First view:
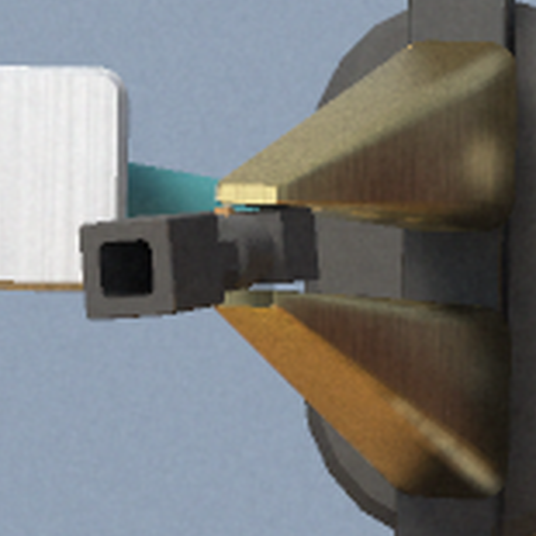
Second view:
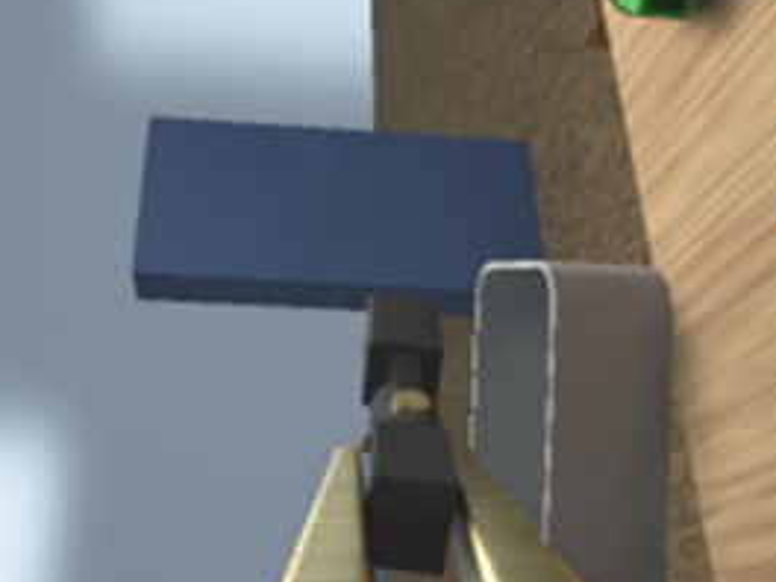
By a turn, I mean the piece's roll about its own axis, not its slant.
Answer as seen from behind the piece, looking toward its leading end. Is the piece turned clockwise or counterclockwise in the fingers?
clockwise

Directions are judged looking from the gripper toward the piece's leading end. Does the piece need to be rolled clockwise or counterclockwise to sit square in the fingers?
counterclockwise
